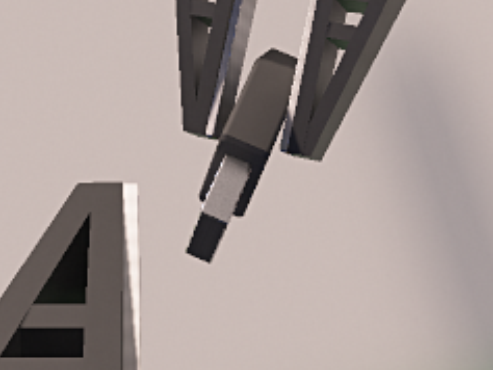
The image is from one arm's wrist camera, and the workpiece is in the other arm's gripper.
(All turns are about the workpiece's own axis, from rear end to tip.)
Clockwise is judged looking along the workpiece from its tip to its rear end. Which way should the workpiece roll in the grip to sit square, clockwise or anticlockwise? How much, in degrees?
Anticlockwise, 19°
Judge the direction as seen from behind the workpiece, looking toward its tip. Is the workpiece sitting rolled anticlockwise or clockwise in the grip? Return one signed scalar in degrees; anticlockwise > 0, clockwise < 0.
19
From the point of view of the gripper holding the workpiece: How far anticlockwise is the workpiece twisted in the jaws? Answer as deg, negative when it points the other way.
19
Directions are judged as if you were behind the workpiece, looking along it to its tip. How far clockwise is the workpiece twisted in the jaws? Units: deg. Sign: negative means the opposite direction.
-19
